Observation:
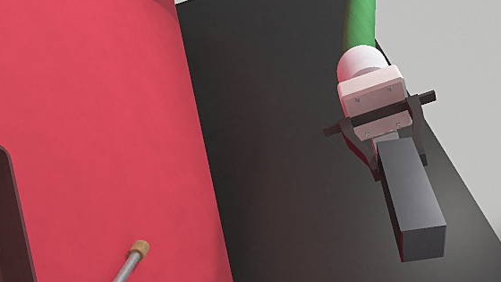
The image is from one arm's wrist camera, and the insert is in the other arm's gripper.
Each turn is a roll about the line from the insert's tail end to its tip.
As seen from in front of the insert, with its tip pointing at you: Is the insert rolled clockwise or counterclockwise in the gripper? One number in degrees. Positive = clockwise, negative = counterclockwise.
11
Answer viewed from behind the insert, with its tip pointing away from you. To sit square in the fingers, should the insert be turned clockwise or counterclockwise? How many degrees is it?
11° clockwise
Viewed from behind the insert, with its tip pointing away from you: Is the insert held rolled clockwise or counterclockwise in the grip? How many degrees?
11° counterclockwise
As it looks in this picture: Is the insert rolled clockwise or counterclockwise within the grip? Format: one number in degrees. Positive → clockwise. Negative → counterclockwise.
11
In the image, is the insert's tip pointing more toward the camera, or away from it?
toward
